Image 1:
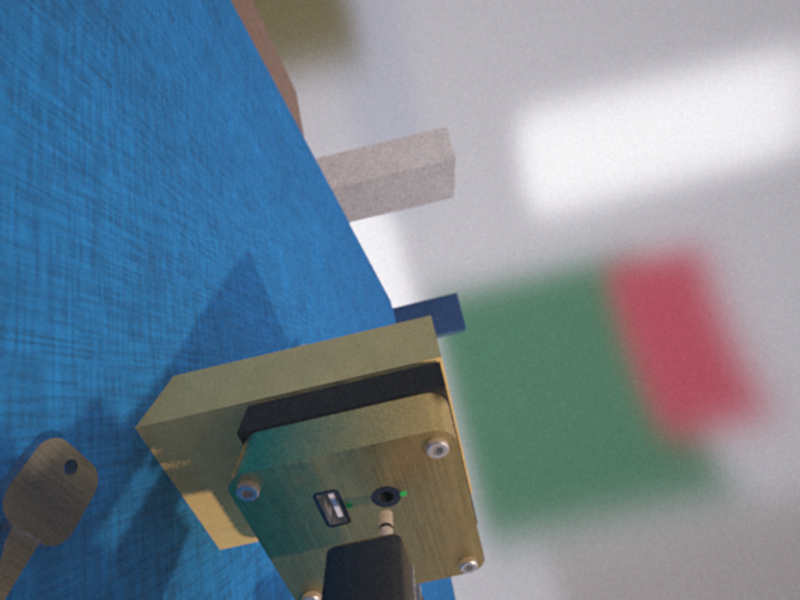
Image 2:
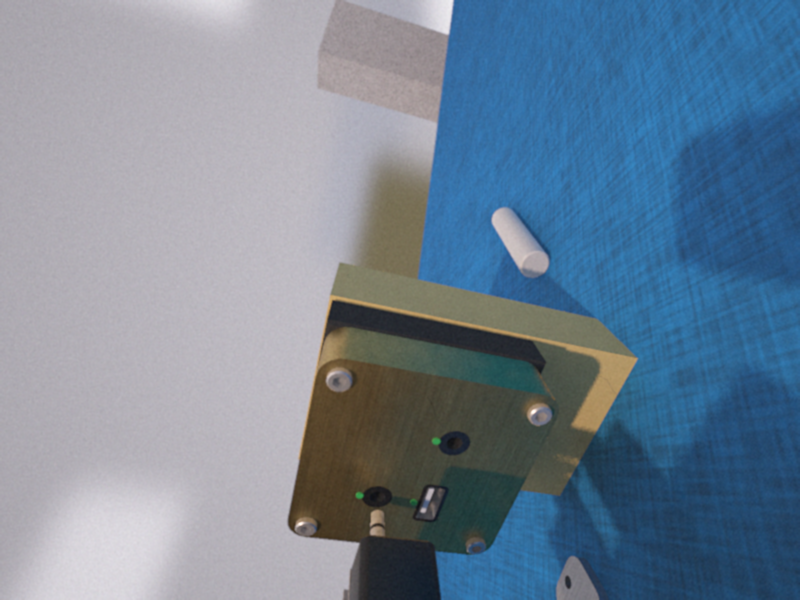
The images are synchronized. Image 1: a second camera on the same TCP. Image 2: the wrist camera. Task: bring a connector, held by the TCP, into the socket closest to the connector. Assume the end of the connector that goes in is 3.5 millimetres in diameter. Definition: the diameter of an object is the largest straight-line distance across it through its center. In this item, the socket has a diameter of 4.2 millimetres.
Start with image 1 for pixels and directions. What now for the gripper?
It's lined up and straight, so push it straight in.
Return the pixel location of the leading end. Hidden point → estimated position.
(385, 512)
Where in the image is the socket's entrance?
(386, 496)
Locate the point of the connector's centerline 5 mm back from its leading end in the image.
(386, 529)
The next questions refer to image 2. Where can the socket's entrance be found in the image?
(377, 496)
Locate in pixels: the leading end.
(377, 512)
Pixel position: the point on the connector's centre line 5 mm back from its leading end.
(377, 530)
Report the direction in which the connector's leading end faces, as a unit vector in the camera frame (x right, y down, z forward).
[-0.07, -0.43, 0.90]
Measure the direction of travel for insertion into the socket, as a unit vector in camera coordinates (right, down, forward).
[-0.06, -0.42, 0.90]
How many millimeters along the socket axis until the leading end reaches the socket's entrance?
4.9 mm
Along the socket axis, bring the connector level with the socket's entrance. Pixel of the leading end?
(377, 497)
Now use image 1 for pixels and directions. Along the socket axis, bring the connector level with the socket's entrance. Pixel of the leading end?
(385, 496)
